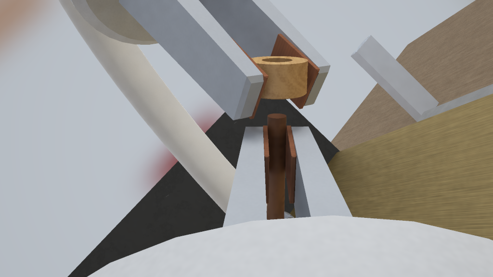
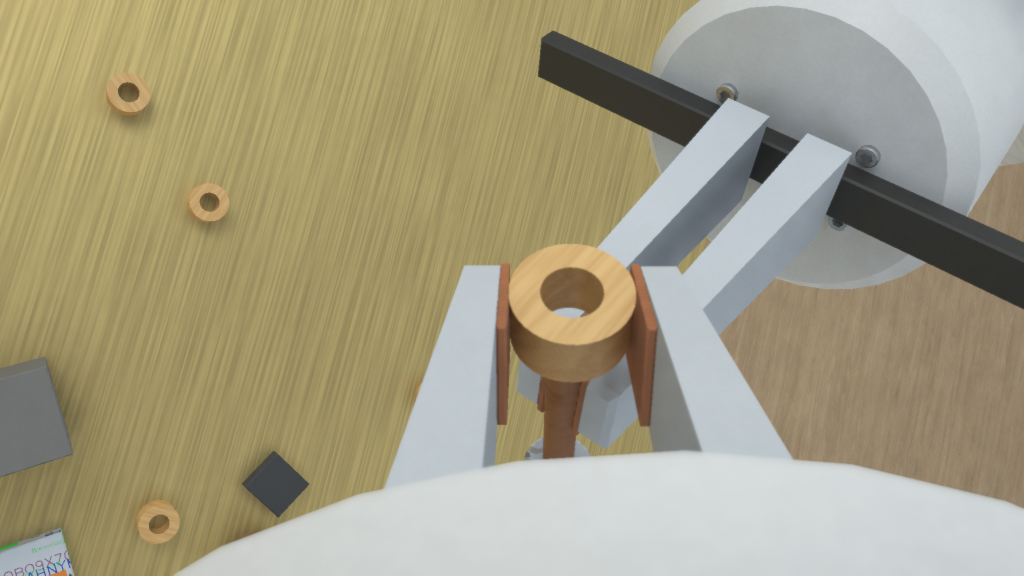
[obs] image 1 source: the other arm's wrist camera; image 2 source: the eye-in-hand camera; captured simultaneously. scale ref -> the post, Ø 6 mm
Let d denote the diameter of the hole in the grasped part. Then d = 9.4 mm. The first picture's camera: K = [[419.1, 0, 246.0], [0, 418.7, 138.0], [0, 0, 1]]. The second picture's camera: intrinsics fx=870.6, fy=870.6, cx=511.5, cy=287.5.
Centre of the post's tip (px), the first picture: (276, 115)
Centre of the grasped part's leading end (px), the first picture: (276, 92)
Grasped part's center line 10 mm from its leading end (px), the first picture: (277, 60)
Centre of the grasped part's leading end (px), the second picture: (569, 332)
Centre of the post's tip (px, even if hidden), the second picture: (564, 359)
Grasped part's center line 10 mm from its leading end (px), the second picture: (572, 292)
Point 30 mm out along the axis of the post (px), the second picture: (573, 236)
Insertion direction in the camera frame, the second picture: [0.01, 0.62, 0.79]
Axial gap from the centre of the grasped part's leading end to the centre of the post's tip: 7.5 mm
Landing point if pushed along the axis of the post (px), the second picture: (567, 358)
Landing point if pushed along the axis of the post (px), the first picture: (276, 116)
